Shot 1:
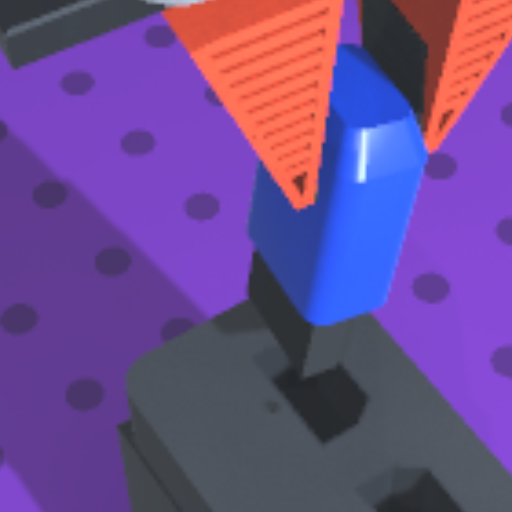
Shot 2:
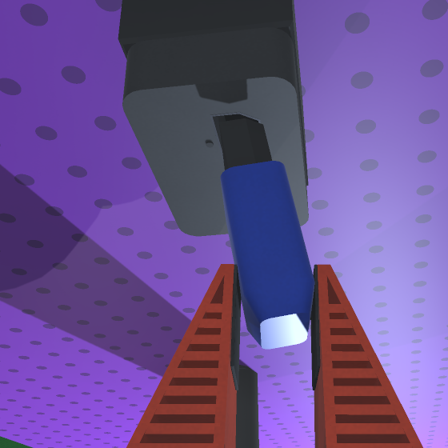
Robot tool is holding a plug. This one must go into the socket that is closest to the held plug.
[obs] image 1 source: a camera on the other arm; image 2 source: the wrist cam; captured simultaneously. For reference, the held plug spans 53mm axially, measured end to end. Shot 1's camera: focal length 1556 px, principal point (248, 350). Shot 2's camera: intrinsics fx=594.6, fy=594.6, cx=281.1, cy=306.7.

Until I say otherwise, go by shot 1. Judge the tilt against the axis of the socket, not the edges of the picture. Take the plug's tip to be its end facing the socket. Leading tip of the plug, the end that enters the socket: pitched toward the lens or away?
Toward the lens

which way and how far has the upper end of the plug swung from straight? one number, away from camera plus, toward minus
+5°
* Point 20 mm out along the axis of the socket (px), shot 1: (318, 315)
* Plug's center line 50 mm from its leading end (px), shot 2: (282, 321)

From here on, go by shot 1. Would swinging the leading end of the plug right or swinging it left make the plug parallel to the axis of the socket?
Right

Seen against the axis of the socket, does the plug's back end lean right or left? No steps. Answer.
Right
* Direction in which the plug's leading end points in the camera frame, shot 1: [-0.12, 0.63, 0.77]

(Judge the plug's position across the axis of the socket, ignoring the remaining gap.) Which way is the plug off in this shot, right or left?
It's off to the left.

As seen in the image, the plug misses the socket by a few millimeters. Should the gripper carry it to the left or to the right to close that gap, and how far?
To the right, 2.7 mm
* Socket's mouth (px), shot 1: (316, 384)
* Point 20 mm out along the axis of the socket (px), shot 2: (241, 202)

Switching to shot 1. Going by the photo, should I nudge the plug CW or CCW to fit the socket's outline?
Nudge it 6° CCW.

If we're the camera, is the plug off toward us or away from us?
away from us

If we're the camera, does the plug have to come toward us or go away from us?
toward us
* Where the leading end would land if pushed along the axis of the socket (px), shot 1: (300, 352)
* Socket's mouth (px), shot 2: (240, 140)
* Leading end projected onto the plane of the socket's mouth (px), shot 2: (242, 122)
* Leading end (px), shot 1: (301, 326)
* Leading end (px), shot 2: (242, 146)
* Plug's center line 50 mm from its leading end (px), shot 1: (352, 99)

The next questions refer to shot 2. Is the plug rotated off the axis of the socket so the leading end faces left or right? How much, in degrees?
Left, 9°

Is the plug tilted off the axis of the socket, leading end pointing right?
No
